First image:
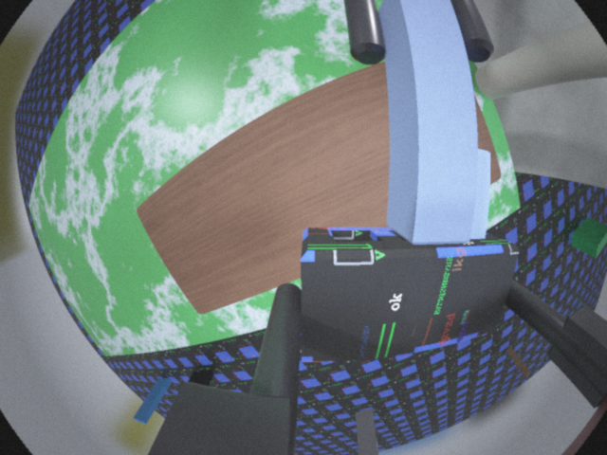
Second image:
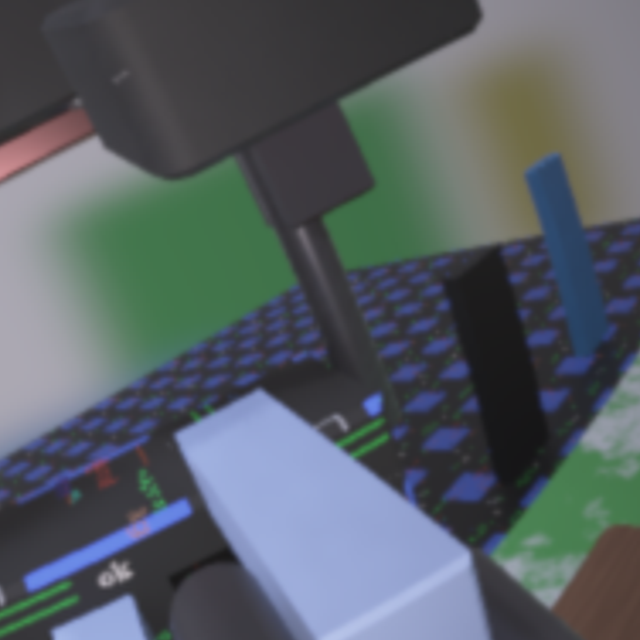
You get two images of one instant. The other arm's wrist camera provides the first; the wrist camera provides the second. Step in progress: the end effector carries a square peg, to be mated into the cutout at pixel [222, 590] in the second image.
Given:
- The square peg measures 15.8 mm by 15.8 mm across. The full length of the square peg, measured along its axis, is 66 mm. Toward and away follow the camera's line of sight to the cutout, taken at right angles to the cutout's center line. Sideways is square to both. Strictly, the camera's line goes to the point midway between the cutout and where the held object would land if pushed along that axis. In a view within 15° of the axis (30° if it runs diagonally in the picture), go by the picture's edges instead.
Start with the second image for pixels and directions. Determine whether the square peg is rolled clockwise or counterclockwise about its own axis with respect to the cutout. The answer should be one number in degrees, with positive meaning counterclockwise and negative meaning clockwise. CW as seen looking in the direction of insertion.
0
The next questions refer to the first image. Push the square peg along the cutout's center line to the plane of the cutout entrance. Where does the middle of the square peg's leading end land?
(422, 260)
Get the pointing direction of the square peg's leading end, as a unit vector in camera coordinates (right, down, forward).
[0.00, 0.97, 0.24]
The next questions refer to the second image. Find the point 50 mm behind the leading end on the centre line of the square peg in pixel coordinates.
(354, 587)
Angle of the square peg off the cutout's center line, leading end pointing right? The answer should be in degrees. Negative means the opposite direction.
+1
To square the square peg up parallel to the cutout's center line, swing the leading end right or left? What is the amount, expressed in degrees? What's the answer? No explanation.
left, 1°
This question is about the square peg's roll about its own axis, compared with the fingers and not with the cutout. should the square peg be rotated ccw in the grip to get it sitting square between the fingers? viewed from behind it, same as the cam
no
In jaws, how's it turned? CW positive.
-29°
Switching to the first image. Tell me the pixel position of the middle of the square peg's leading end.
(425, 234)
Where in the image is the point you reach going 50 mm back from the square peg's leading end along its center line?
(421, 41)
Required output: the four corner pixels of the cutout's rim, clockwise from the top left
(387, 230), (421, 230), (442, 239), (403, 240)
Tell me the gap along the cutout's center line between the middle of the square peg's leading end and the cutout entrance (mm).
6.5 mm
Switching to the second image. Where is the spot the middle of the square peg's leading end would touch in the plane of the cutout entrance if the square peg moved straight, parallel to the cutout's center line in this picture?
(224, 439)
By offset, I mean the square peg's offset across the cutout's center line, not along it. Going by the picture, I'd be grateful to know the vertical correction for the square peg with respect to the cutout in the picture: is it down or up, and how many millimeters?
Down, 29.5 mm
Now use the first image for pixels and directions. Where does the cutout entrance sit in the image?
(414, 234)
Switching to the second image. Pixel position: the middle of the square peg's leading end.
(235, 451)
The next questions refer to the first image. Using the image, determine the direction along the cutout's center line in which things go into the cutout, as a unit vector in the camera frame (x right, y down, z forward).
[0.00, 0.98, 0.20]
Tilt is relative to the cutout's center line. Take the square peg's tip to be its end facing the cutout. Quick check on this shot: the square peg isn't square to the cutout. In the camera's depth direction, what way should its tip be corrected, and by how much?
Toward the camera, 2°
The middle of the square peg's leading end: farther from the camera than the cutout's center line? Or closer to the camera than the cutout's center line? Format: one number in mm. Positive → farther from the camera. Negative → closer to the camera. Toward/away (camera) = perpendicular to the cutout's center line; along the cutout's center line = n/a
-29.4
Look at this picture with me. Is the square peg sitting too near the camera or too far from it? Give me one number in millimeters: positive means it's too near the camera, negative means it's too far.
+29.4 mm
